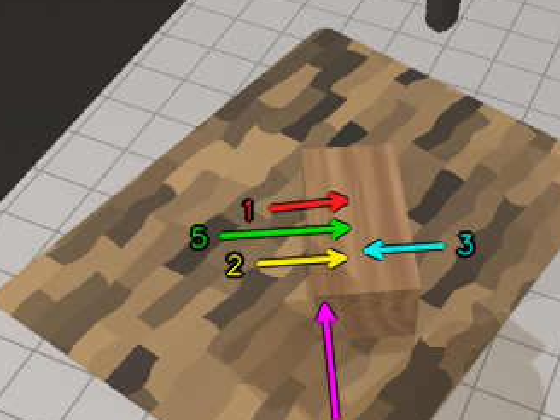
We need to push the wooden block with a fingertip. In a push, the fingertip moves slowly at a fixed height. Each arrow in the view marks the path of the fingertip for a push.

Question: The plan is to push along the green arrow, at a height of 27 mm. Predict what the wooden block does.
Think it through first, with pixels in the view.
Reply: The push goes from (221, 236) to (346, 228).
In the view, it goes mostly right.
The center of mass is at (356, 239). Projected to the push's height, it's at (357, 228).
The push's line passes through the center of mass.
Pushing right, through the center of mass, slides it with almost no turn.
Answer: It slides along with almost no turn.
